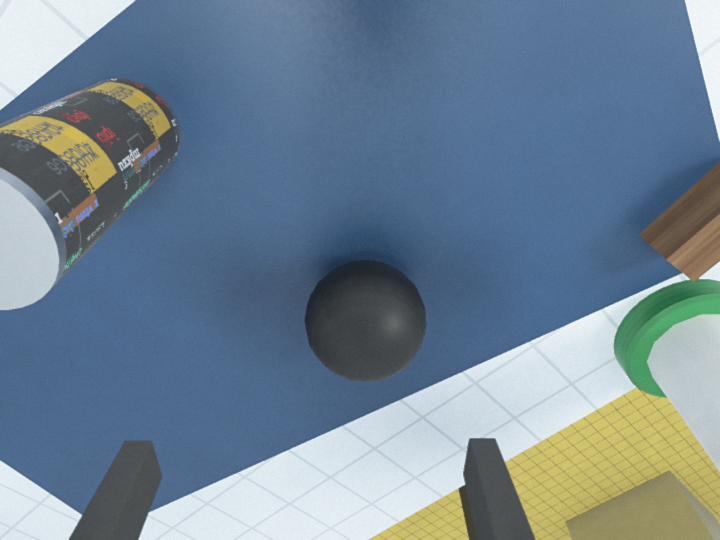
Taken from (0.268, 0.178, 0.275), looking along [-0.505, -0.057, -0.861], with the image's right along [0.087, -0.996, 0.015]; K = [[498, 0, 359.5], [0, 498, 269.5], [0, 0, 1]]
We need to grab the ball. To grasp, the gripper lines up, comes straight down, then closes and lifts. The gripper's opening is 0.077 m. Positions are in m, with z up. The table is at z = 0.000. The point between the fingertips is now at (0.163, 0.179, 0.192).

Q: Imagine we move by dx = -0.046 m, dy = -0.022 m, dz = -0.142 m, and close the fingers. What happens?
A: It slips out of the fingers as they lift.
